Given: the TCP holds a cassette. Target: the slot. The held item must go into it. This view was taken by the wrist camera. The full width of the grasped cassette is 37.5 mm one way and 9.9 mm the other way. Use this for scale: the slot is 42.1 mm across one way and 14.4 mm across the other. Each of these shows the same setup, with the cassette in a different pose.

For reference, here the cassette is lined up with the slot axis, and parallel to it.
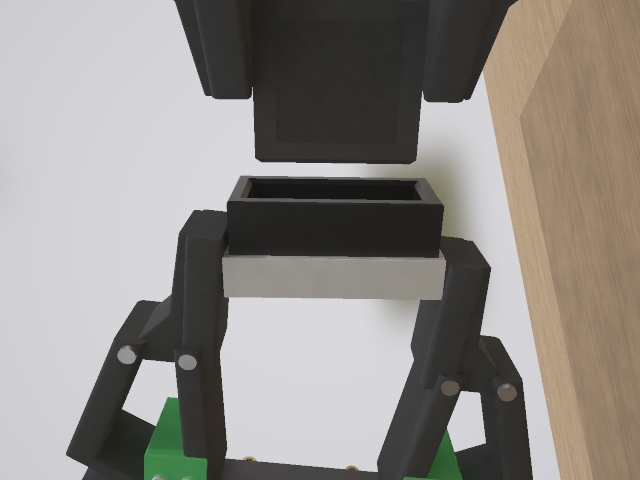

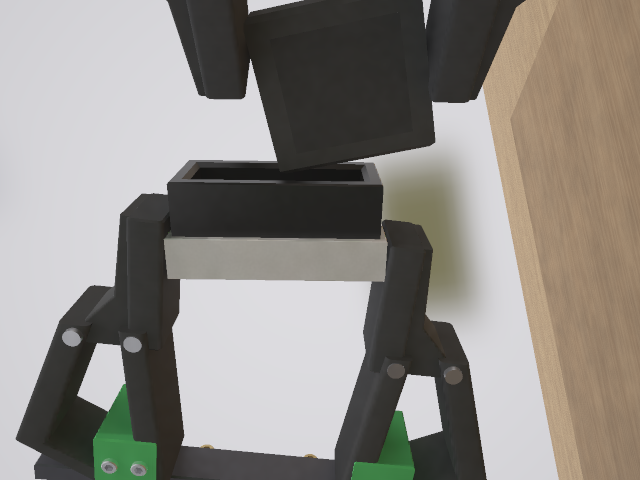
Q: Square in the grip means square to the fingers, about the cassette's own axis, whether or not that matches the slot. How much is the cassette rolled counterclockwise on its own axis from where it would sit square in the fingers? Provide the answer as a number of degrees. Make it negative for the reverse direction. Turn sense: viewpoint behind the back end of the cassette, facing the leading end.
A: 1.0
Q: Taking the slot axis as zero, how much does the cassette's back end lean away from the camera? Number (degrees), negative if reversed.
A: -9.6
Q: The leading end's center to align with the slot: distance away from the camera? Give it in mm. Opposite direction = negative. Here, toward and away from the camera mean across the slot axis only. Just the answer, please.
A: -0.8
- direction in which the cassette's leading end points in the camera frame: [0.20, 0.84, 0.51]

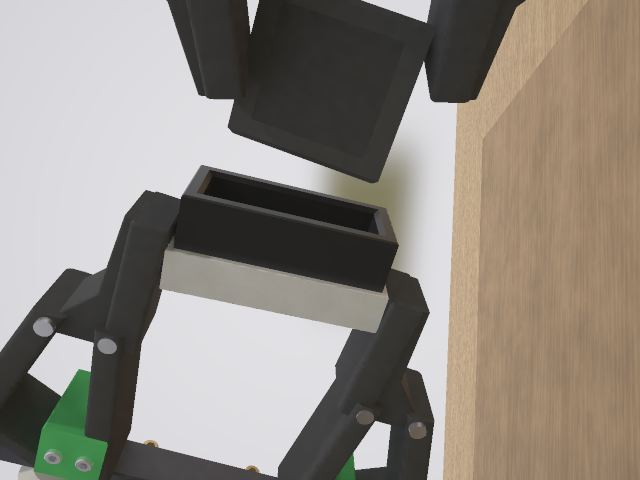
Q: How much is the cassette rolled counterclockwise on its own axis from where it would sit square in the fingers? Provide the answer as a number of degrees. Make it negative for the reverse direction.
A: -10.7
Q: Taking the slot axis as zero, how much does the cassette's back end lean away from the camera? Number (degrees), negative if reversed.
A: 1.6
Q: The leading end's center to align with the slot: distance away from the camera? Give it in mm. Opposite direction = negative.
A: -4.9
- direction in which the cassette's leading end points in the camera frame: [-0.30, 0.87, 0.38]

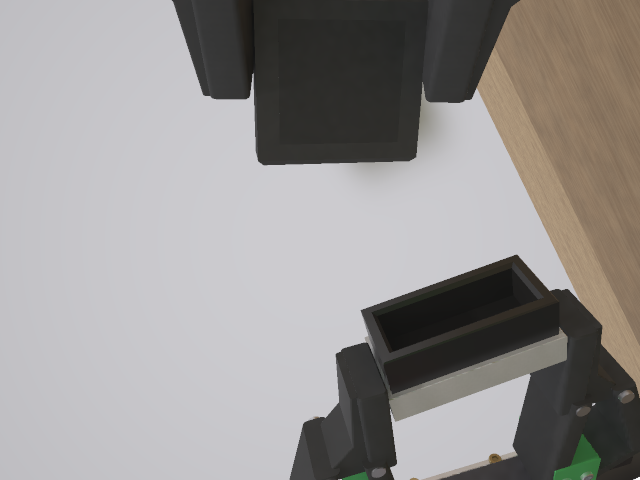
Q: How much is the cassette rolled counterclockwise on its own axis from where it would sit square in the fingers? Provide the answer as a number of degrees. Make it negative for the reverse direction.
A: 9.5
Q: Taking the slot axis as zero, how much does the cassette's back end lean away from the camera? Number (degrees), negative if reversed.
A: 15.3
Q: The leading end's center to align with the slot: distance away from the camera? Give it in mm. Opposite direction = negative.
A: -6.6
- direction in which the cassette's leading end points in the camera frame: [-0.01, 0.92, 0.38]
